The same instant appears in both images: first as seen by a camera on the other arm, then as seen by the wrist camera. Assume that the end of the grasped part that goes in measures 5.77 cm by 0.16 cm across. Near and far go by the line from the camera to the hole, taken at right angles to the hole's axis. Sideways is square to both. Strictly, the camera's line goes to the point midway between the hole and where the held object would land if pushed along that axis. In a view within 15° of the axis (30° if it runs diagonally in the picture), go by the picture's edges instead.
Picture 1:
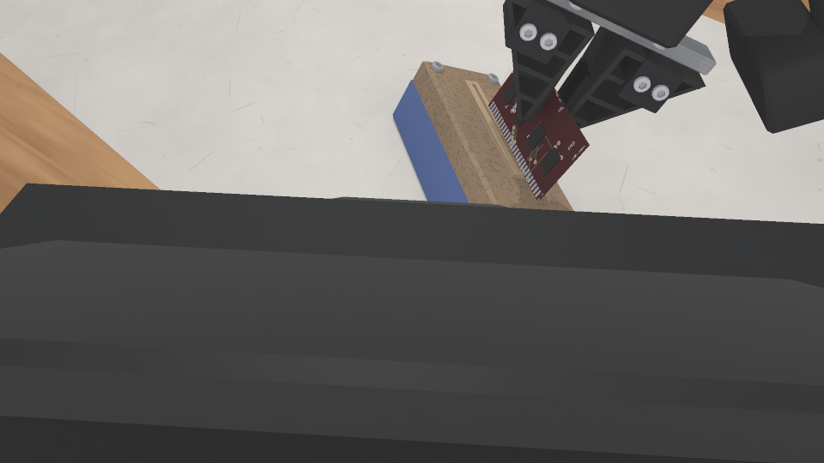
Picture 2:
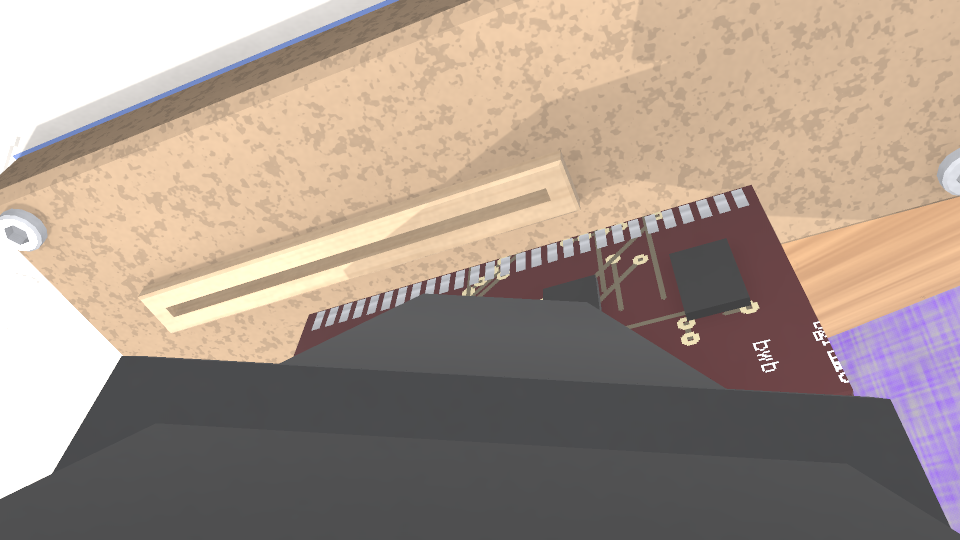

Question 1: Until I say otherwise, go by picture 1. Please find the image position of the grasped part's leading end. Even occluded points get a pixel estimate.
(512, 150)

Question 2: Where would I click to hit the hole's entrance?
(495, 124)

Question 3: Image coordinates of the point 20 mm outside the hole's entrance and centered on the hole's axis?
(518, 90)

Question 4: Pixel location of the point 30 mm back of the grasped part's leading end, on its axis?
(553, 98)

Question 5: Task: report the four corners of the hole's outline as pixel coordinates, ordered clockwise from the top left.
(472, 84), (475, 85), (521, 168), (517, 168)

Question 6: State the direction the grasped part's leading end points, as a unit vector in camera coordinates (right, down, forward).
[-0.45, 0.61, 0.65]

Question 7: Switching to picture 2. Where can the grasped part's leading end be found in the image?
(514, 258)

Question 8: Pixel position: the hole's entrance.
(343, 258)

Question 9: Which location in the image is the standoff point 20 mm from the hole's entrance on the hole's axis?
(307, 367)

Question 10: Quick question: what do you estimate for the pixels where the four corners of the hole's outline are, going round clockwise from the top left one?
(168, 307), (541, 189), (546, 201), (176, 316)

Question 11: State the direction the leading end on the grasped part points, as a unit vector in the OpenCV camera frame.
[0.04, -0.60, 0.80]

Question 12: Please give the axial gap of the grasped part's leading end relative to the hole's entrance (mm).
4.7 mm

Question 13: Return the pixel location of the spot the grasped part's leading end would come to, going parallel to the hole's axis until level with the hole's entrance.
(515, 236)

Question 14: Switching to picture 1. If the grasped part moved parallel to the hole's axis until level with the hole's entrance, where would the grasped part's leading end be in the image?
(506, 158)

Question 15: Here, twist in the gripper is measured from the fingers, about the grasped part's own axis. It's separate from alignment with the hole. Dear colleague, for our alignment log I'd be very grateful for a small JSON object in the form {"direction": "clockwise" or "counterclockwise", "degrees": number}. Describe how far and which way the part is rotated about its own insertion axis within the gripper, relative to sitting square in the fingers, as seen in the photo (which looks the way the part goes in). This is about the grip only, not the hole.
{"direction": "counterclockwise", "degrees": 23}

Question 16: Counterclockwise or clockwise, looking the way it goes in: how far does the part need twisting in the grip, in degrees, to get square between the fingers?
clockwise, 23 degrees

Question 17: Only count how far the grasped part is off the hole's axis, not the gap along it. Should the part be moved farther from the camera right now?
Yes

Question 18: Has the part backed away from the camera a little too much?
No

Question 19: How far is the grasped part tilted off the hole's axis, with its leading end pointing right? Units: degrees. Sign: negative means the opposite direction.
-2

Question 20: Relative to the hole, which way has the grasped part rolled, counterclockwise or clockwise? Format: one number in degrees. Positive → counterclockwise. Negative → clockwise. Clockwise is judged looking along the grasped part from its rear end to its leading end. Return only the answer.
-1
